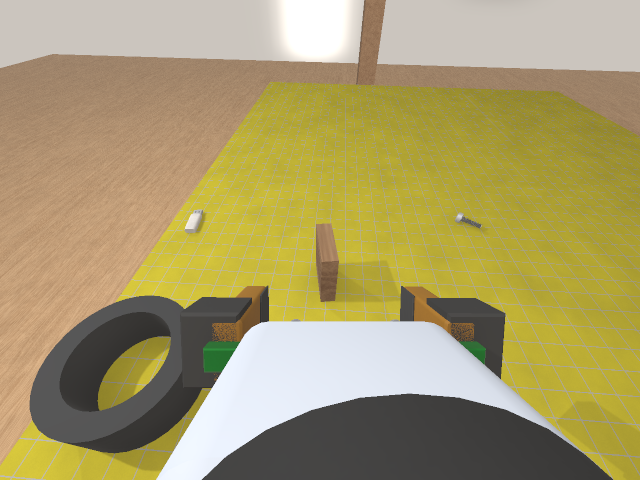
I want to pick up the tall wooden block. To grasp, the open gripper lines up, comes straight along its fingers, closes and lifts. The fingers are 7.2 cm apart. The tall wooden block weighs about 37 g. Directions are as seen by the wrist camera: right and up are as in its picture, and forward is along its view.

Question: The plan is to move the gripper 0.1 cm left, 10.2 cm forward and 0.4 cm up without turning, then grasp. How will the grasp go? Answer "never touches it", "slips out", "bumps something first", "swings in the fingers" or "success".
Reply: never touches it

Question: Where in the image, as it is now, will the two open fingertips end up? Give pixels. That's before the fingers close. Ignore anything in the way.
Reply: (289, 275) and (366, 275)

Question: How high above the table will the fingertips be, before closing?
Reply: 6.3 cm

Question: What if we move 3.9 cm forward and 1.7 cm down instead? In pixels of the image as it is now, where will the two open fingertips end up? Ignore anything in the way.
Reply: (279, 317) and (383, 318)

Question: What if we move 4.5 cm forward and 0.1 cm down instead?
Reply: (280, 292) and (380, 292)

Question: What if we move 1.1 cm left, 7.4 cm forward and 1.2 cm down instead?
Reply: (273, 299) and (360, 299)

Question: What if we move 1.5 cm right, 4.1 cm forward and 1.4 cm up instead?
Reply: (301, 271) and (403, 272)

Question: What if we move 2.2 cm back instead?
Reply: (259, 318) and (414, 319)

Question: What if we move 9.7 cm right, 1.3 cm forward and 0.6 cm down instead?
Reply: (435, 312) and (554, 312)

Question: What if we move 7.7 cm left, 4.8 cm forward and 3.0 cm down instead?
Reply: (176, 331) and (275, 331)

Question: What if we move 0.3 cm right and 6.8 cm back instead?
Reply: (234, 366) and (482, 366)
